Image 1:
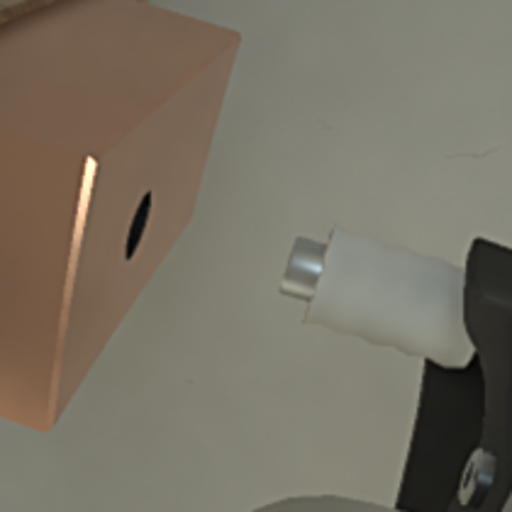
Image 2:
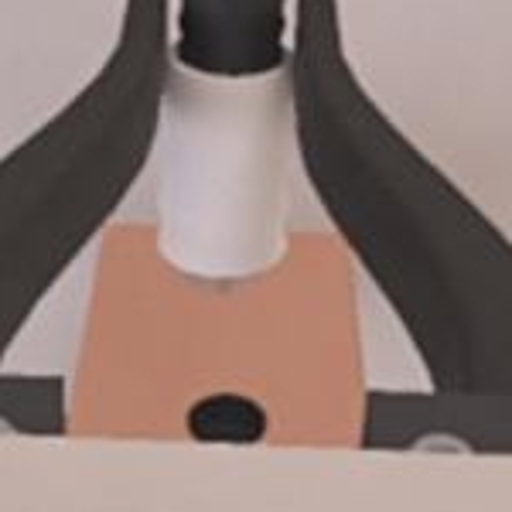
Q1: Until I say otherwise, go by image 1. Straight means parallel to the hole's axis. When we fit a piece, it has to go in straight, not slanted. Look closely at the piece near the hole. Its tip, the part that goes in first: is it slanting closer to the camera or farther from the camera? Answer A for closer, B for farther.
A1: A
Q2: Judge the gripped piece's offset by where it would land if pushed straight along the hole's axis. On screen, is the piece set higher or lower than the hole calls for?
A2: higher
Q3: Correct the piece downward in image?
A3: Yes
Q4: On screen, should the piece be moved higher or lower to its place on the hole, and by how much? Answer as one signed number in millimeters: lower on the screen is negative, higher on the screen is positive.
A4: -2 mm
